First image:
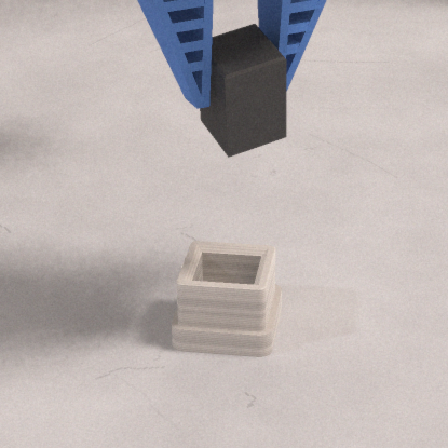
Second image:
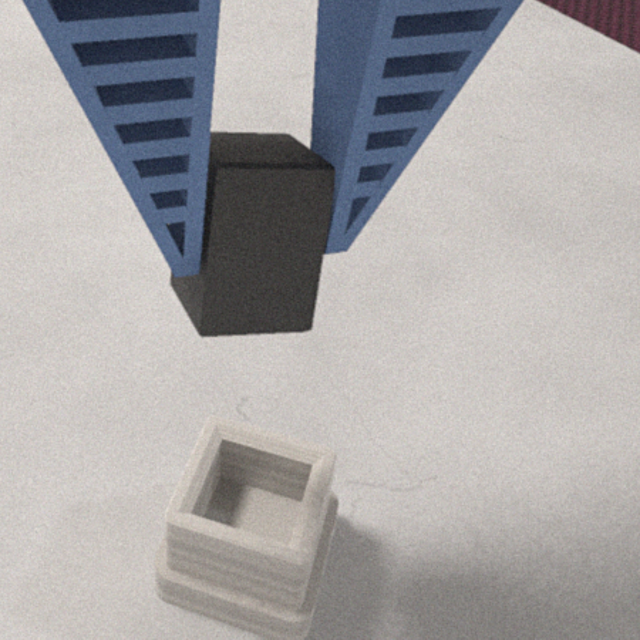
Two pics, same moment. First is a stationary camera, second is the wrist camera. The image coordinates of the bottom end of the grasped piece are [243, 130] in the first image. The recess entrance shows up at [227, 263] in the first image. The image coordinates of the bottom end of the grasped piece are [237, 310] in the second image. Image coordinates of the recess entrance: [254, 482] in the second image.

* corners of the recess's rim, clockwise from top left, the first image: [201, 246], [261, 250], [253, 281], [191, 277]
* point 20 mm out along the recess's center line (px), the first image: [226, 202]
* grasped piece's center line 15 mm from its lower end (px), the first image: [241, 85]
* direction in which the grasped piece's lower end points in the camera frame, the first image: [0.03, 0.61, 0.79]
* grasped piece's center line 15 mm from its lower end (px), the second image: [248, 220]
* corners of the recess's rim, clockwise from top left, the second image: [222, 432], [313, 458], [290, 538], [190, 507]
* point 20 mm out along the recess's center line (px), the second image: [261, 407]
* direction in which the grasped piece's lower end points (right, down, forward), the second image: [-0.10, 0.94, 0.33]
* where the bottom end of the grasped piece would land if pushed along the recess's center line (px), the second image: [226, 480]
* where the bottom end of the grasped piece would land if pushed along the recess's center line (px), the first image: [244, 262]
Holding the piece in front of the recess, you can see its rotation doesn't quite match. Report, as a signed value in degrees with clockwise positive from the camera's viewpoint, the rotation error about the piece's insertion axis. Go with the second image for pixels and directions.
-34 degrees
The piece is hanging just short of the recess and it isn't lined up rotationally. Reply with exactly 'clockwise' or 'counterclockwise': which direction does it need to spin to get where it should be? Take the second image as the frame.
clockwise
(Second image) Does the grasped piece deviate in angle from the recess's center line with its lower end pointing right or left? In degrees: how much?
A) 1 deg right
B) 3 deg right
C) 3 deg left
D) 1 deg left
C
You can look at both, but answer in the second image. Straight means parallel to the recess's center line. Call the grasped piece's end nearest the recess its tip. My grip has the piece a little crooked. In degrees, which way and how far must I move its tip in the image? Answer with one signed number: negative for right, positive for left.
-3°
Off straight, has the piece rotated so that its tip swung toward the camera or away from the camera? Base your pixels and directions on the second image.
Toward the camera
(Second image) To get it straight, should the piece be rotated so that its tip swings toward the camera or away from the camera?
Away from the camera
